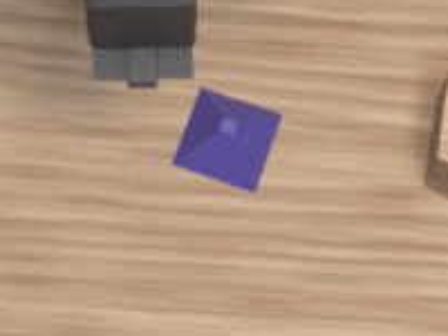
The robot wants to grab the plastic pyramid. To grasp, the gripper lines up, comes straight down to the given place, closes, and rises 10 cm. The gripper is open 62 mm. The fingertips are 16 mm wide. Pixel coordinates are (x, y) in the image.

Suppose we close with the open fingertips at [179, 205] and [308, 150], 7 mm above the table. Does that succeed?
No.
